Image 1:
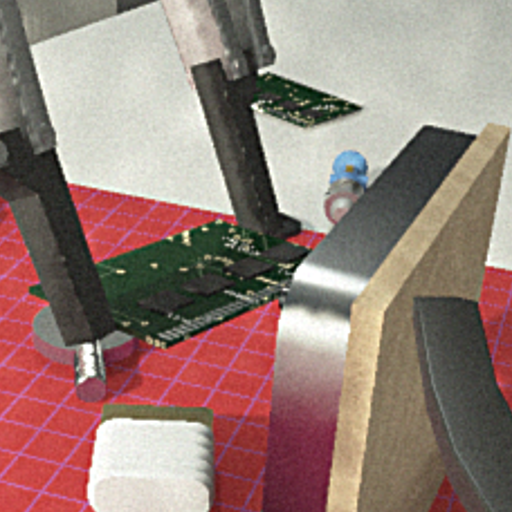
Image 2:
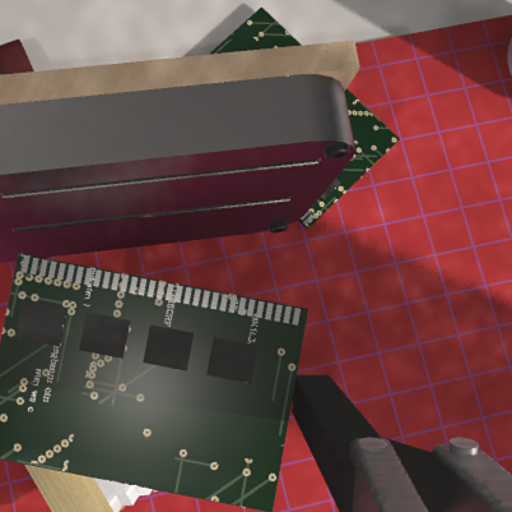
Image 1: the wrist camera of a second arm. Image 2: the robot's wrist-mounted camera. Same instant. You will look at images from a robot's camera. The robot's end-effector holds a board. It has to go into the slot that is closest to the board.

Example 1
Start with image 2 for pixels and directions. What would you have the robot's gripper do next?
Tilt the board's back end 19° right and 4° closer to the camera, pivoting on its leading end. Twist it 3° clockwise, as seen from its back end. Shift the board 7.5 mm farther from the camera. Then push it straight in.
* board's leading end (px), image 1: (266, 302)
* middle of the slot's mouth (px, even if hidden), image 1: (333, 351)
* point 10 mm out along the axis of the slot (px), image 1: (292, 340)
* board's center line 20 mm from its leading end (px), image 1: (201, 279)
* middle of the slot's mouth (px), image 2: (154, 214)
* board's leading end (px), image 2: (163, 281)
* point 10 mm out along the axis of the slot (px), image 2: (160, 256)
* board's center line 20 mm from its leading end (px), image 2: (145, 371)
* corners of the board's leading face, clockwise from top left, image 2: (23, 253), (303, 307), (301, 308), (24, 255)
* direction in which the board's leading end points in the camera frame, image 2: [0.19, -0.98, 0.08]
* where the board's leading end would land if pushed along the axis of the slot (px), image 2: (152, 204)
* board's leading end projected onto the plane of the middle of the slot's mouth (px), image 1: (338, 321)
